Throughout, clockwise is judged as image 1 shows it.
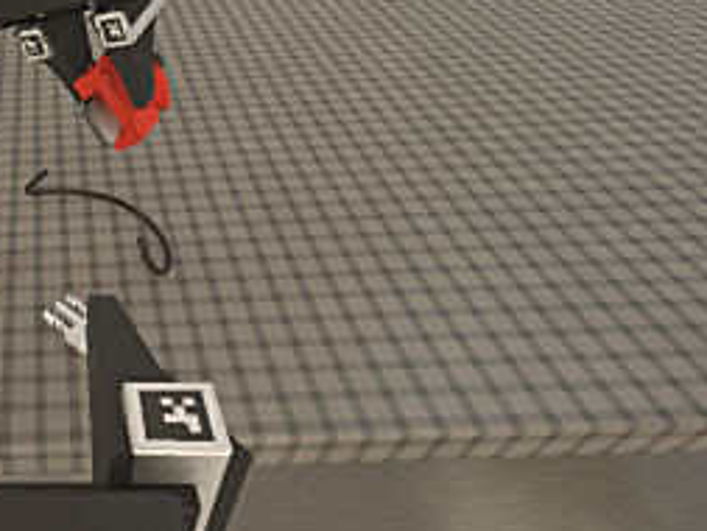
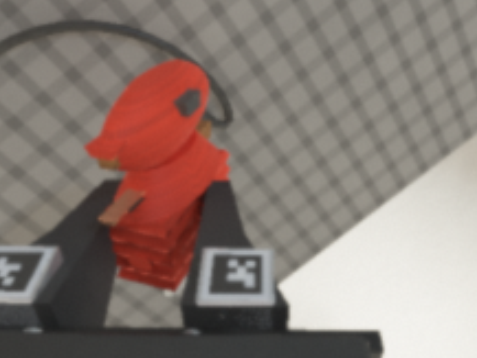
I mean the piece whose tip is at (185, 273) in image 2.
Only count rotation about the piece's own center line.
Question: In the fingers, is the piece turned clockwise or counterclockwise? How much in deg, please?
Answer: counterclockwise, 19°
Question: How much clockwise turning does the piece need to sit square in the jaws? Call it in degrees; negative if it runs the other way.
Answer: 19
